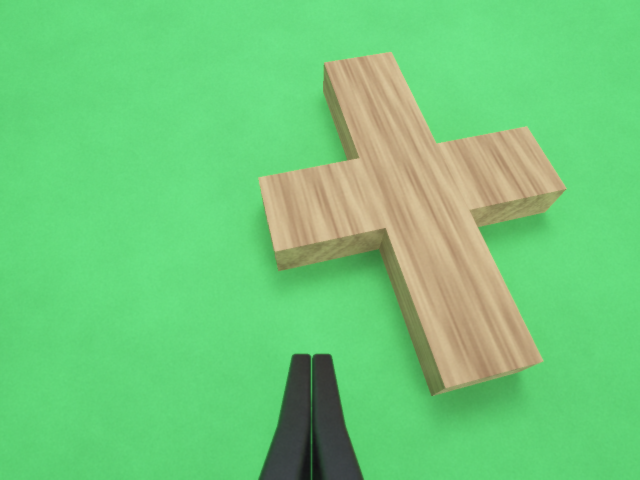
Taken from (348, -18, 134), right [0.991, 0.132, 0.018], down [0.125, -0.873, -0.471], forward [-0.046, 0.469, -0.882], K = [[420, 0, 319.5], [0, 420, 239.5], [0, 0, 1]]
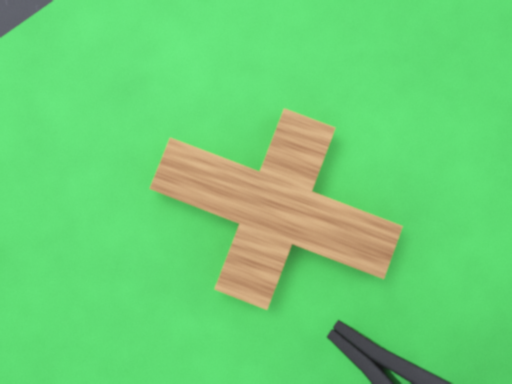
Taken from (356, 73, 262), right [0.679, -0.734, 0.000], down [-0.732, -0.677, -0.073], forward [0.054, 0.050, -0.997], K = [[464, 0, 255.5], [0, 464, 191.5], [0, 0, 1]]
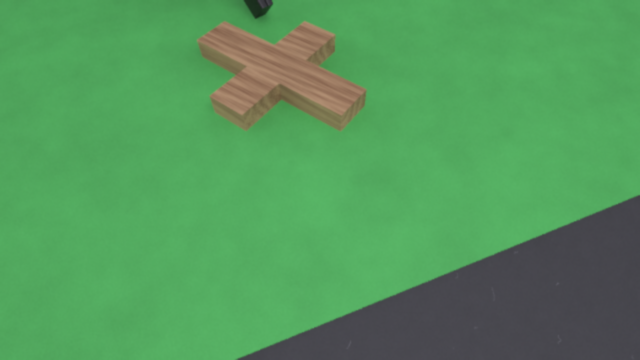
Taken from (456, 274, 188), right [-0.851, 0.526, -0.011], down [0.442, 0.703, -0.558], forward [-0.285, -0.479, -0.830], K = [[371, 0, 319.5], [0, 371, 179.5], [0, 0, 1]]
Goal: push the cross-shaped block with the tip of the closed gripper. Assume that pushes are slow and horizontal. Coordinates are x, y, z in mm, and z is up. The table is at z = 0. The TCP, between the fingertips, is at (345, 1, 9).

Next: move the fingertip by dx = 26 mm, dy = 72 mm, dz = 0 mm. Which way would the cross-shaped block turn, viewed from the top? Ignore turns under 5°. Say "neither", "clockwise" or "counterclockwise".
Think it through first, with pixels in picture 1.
The push goes from (311, 388) to (411, 191).
In picture 1, it goes mostly up.
The center of mass is at (408, 195).
The push's line passes through the center of mass.
Pushing up, through the center of mass, slides it with almost no turn.
Answer: neither
